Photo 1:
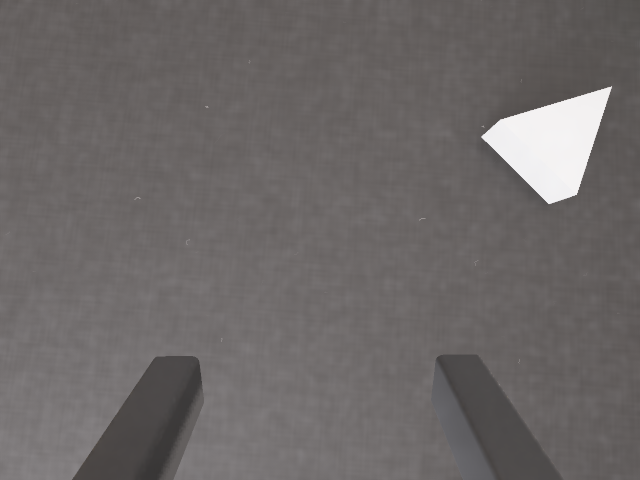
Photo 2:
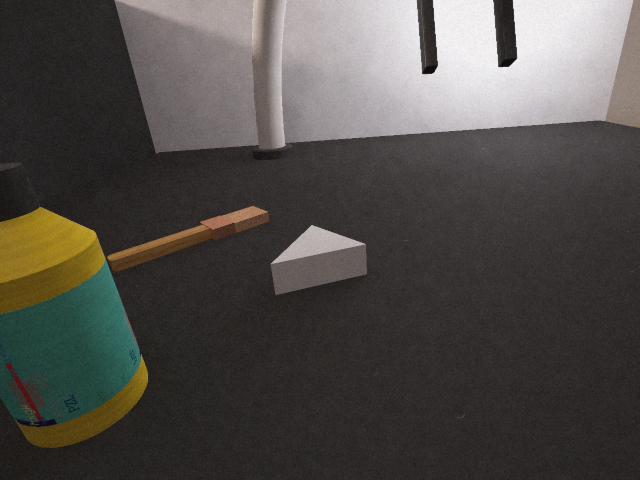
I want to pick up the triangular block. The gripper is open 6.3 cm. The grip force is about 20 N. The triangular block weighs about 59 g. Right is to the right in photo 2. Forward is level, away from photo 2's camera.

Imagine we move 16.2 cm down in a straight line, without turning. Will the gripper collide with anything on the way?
Yes.
